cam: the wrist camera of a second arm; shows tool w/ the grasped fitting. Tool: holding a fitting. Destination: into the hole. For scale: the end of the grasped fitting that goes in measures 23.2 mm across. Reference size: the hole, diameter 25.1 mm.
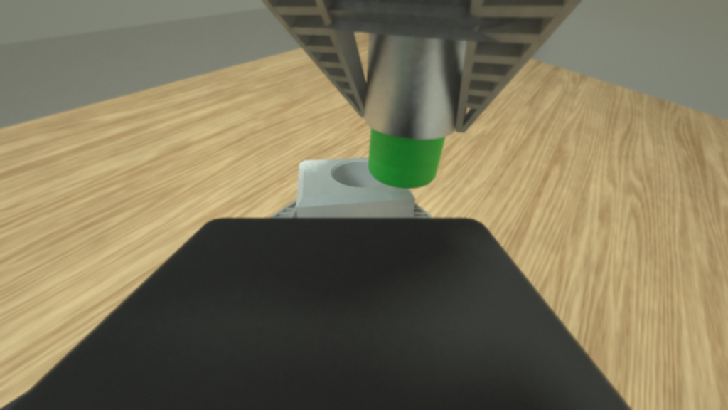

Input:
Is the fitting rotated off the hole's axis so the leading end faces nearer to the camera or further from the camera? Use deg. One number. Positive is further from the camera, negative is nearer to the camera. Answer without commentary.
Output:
1

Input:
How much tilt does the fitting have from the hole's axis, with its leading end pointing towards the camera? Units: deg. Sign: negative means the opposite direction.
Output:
-1

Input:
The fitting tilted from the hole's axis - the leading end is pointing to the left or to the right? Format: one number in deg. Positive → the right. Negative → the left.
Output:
-2

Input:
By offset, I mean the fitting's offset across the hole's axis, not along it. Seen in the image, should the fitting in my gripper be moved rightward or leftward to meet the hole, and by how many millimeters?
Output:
Leftward, 15 mm

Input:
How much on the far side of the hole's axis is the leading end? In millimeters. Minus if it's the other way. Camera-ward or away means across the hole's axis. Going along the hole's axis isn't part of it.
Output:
-21

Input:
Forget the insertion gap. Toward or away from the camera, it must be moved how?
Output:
Away from the camera
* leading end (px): (401, 171)
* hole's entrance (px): (361, 171)
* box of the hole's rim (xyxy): [332, 159, 389, 186]
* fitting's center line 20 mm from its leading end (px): (410, 112)
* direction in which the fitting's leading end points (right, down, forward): [-0.05, 0.81, 0.58]
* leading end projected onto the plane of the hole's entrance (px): (398, 199)
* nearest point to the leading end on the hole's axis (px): (362, 146)
